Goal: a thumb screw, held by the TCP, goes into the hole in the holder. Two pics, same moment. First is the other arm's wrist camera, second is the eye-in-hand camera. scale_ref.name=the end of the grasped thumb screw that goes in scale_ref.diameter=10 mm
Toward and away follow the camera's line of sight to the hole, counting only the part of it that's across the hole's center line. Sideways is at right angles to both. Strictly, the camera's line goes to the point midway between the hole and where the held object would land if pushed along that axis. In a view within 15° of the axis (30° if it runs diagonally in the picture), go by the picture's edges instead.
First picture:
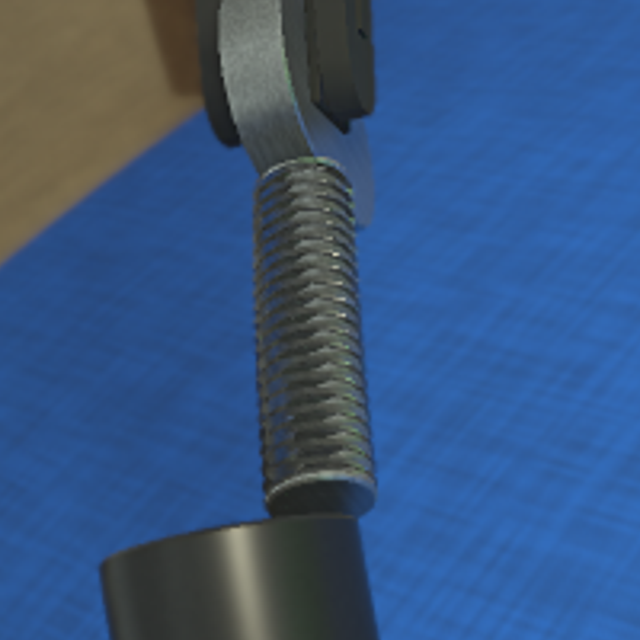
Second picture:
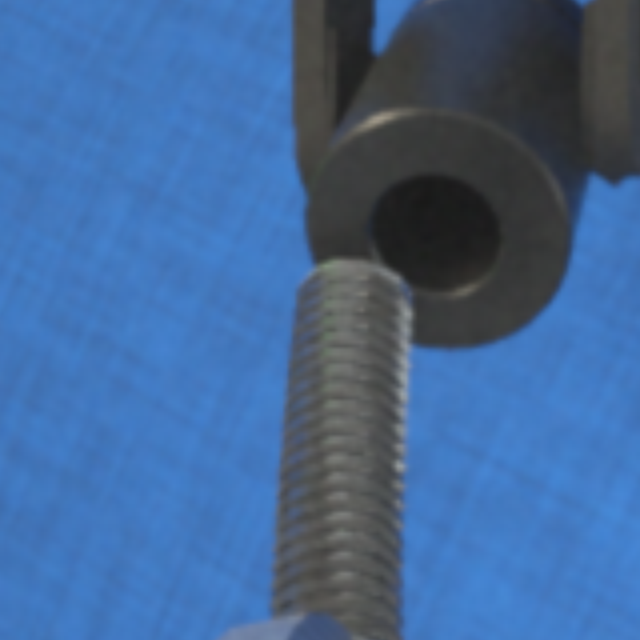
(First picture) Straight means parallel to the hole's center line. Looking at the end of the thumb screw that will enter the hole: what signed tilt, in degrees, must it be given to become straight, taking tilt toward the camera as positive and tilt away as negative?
-18.2°

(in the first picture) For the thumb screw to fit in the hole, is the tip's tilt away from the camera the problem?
No

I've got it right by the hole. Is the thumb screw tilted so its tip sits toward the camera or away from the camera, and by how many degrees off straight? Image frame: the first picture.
Tip toward the camera, 18.2°

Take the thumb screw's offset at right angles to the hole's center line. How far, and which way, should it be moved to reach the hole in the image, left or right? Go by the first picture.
8.3 mm left

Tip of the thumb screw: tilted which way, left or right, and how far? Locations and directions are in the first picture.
3.7° to the left
